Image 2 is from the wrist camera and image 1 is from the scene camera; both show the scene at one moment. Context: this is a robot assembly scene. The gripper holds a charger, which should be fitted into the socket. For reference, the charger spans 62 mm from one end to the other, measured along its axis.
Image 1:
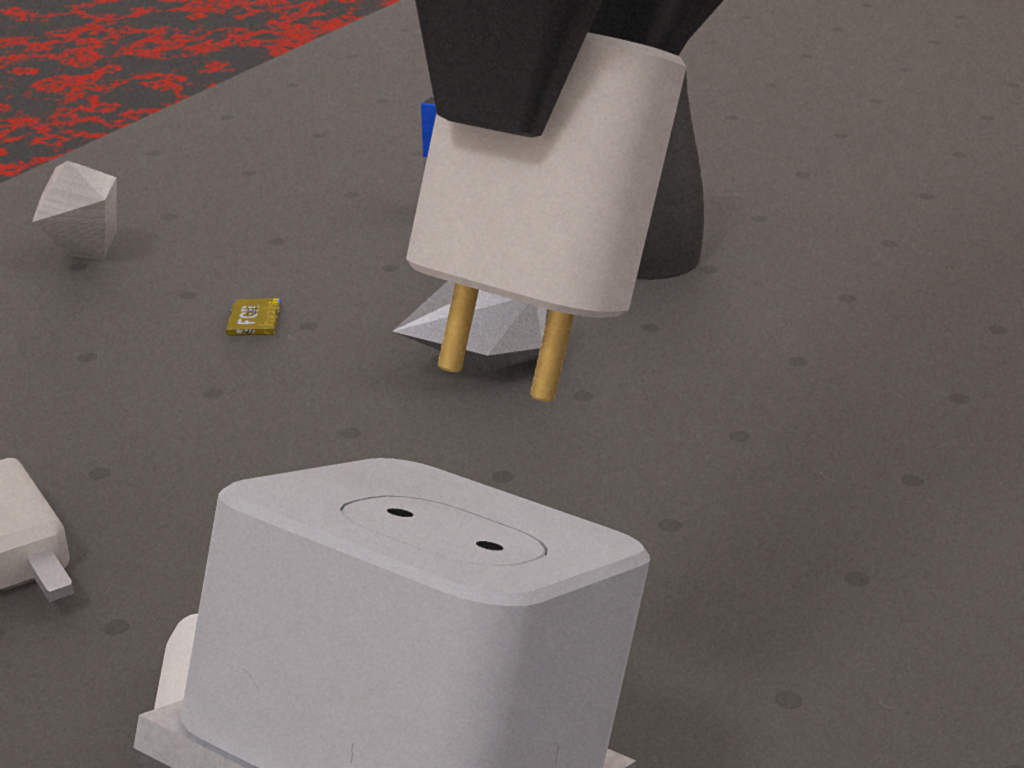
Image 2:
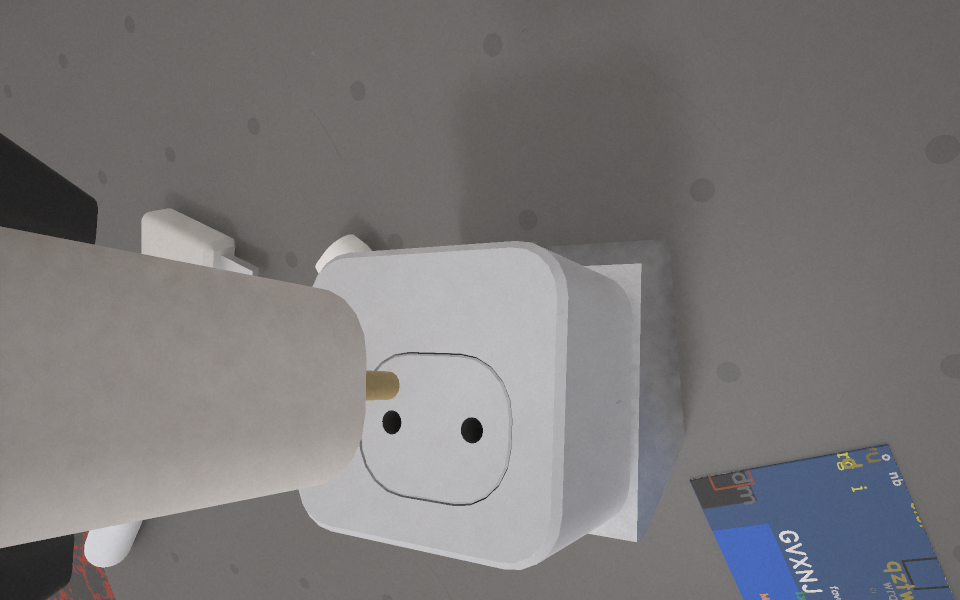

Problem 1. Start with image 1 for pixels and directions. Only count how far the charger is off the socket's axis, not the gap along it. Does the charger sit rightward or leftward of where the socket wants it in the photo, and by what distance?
Rightward, 3.7 mm
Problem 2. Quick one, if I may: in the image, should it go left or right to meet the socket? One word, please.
left
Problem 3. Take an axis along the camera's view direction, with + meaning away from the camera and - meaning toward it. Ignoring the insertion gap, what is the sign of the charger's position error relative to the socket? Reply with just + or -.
+
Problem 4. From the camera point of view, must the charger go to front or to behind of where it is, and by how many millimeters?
To front, 7.2 mm
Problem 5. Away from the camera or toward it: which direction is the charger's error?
Away from the camera.
